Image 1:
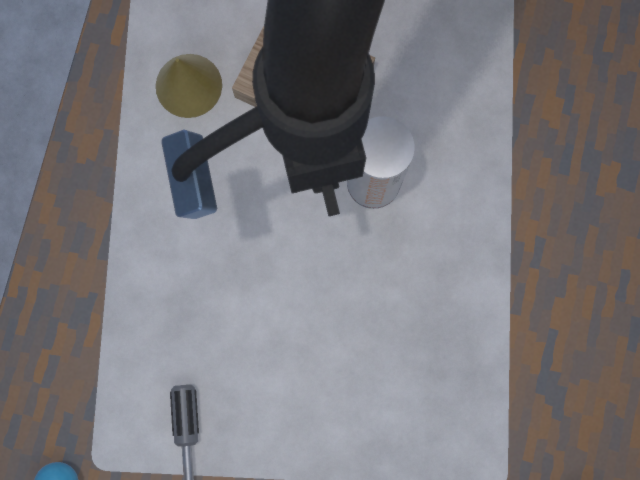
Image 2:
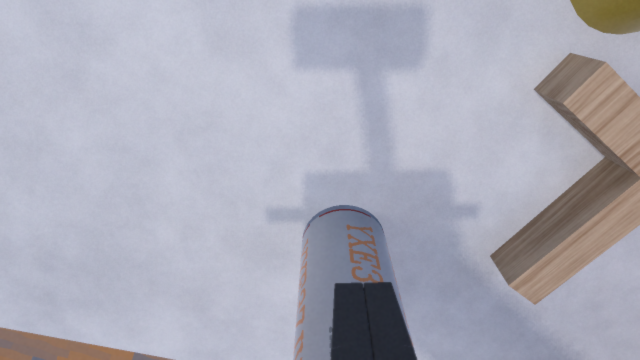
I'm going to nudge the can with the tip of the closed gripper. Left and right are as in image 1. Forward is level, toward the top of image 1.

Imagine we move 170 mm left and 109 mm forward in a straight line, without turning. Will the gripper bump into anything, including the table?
No
